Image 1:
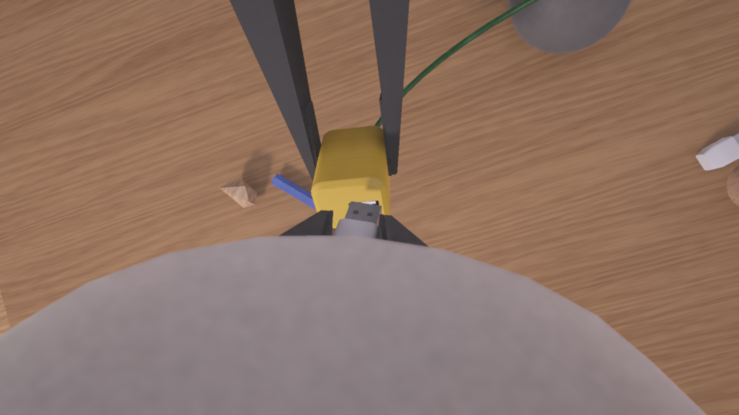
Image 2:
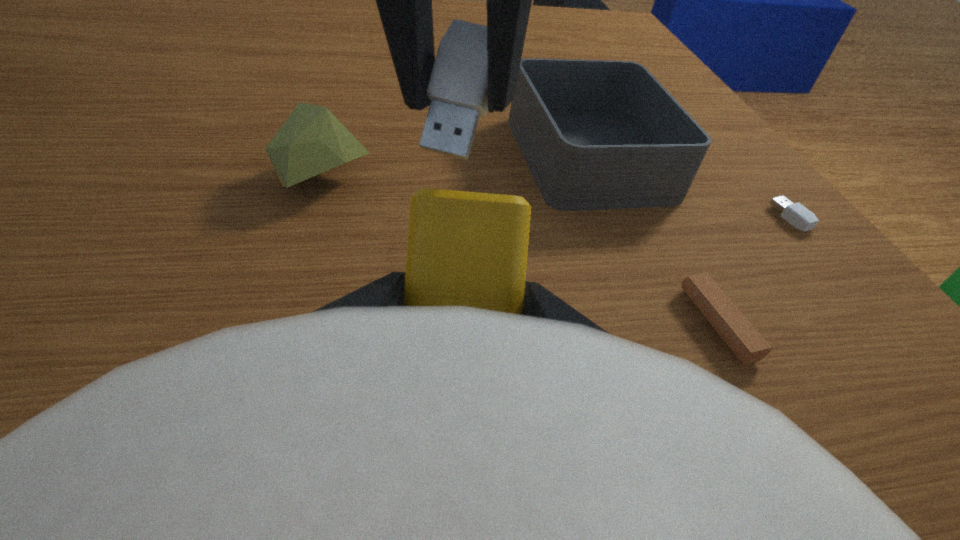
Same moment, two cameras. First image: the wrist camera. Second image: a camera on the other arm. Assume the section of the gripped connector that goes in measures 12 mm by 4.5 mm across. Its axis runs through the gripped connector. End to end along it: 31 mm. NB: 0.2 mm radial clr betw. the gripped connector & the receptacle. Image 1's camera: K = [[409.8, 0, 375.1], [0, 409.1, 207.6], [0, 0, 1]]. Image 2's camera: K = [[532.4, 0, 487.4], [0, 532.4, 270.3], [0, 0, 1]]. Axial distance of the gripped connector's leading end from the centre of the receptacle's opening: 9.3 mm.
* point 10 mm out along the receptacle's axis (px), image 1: (363, 223)
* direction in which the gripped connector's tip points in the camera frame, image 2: [-0.26, 0.96, 0.04]
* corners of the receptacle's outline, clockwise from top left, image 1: (348, 203), (378, 200), (380, 209), (350, 212)
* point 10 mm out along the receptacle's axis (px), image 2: (454, 156)
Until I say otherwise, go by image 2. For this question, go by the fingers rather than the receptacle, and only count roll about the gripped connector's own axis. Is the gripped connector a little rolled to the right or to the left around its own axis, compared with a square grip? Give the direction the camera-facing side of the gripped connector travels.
right
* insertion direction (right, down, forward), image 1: [0.02, -0.67, 0.75]
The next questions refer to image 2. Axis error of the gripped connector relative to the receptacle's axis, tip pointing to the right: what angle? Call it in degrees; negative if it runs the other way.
-11
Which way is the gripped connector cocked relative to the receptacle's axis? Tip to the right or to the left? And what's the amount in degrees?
left, 11°
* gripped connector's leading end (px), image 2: (443, 153)
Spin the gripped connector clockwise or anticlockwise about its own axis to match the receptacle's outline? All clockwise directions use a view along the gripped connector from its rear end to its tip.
anticlockwise
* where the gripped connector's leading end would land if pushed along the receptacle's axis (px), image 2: (440, 190)
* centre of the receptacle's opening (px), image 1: (364, 206)
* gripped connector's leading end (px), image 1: (366, 207)
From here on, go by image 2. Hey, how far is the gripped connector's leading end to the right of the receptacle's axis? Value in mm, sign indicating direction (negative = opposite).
-2.7
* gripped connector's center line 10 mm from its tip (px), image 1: (360, 225)
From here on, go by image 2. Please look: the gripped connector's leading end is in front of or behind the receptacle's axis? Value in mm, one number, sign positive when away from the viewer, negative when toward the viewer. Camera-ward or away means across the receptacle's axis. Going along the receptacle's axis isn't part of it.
-7.4
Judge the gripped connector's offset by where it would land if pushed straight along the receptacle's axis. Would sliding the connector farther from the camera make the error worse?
No
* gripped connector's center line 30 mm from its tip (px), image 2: (474, 35)
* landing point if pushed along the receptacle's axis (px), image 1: (367, 191)
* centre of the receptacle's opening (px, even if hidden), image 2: (451, 194)
